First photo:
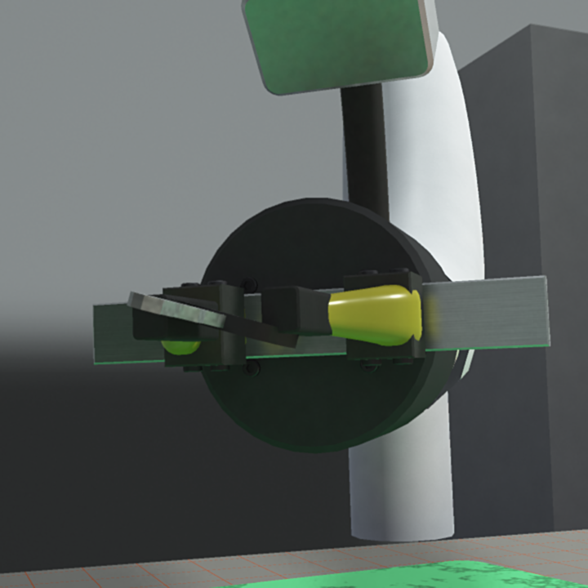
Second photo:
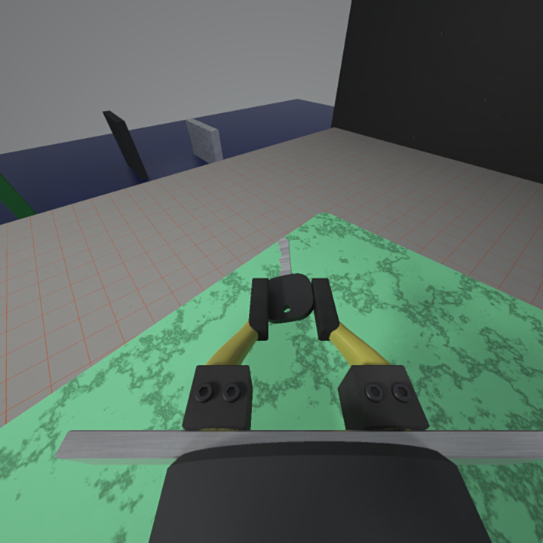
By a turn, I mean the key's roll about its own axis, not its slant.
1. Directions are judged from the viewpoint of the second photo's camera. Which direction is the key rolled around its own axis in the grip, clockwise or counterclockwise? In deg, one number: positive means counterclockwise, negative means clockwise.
17
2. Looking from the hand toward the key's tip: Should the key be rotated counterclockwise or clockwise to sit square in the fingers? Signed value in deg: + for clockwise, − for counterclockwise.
17
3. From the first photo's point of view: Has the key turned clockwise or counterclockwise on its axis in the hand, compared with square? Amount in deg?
Clockwise, 17°
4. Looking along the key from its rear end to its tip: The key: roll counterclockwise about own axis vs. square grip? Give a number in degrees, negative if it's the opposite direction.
17
